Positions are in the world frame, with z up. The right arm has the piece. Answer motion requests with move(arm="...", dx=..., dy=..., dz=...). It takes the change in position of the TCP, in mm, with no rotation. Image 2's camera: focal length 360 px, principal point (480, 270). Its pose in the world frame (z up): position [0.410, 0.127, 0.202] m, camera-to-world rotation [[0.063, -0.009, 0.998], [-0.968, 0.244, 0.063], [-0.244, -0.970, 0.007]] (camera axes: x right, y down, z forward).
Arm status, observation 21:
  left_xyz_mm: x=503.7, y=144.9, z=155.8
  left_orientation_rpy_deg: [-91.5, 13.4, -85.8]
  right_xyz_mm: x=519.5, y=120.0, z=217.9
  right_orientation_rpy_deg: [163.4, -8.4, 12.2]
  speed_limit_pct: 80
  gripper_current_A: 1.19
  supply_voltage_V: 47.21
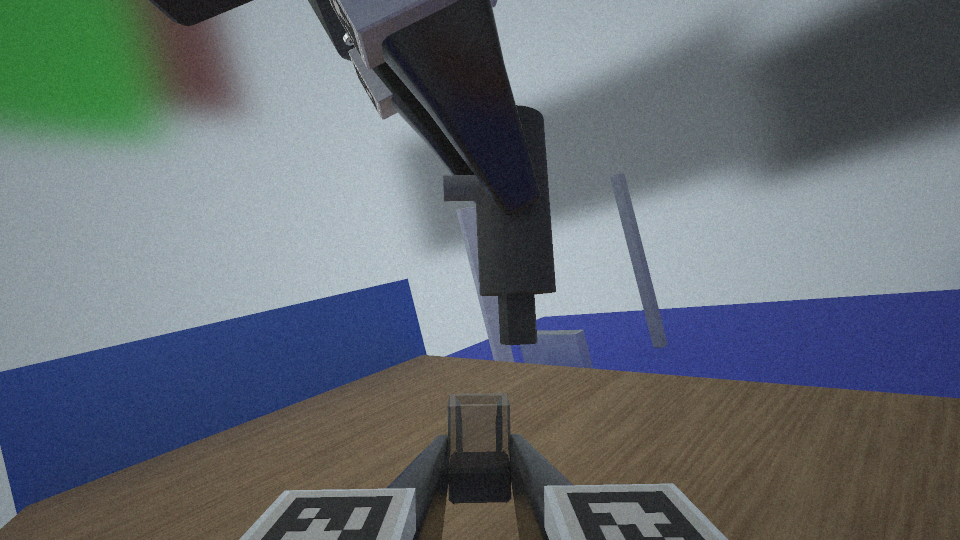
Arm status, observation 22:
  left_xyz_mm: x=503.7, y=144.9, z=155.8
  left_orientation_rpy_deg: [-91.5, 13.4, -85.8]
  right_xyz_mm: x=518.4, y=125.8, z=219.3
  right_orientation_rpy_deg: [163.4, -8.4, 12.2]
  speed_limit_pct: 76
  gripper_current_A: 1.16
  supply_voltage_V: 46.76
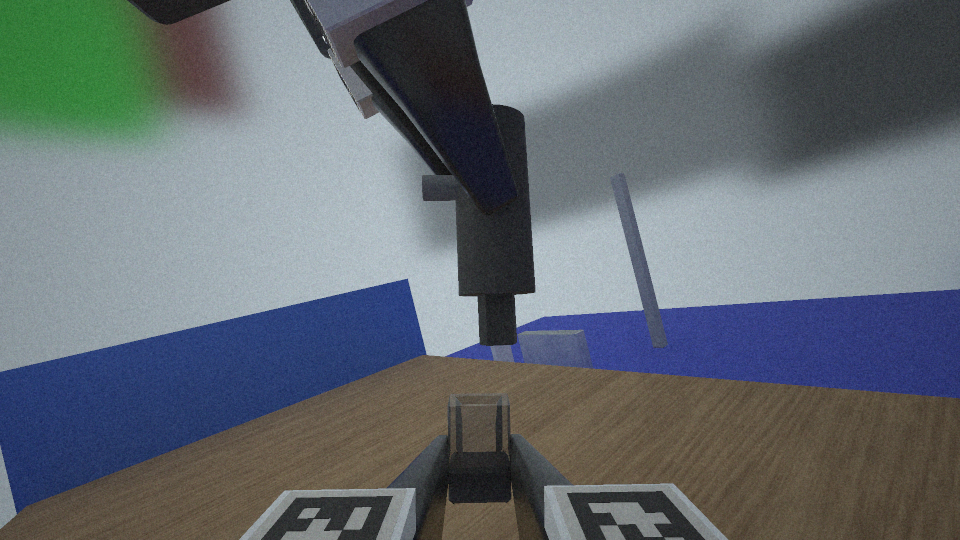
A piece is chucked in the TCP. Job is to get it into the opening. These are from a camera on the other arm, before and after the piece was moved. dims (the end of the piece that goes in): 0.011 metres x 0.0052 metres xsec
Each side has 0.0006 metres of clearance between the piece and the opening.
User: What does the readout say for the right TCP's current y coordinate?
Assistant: 125.8 mm

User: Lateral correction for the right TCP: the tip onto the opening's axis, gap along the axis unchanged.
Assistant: move(arm="right", dx=-7.3, dy=5.5, dz=1.4)

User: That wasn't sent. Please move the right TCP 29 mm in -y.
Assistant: move(arm="right", dx=0.0, dy=-29.0, dz=0.0)
